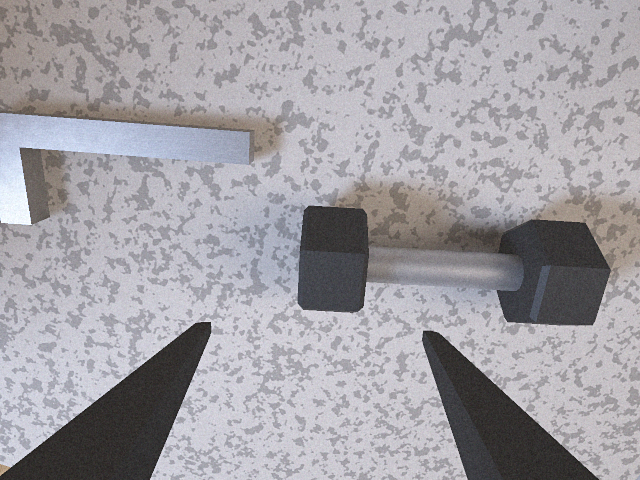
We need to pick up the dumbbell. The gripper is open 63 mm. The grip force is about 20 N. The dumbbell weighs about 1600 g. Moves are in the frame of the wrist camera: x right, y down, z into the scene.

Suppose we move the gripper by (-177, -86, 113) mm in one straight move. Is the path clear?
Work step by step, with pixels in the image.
Path of the gripper's tip: (316, 331) to (8, 137)
Height above the table: 174 mm to 42 mm
Nothing is in the way.
Answer: Yes

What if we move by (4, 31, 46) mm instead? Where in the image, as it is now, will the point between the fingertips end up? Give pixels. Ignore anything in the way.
(327, 381)

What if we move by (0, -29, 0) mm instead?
(316, 234)

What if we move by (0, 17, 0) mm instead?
(318, 387)

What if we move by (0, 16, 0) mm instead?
(316, 384)

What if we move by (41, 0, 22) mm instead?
(434, 316)

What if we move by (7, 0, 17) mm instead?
(338, 319)

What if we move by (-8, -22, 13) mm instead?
(292, 255)

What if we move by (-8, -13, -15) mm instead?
(287, 293)
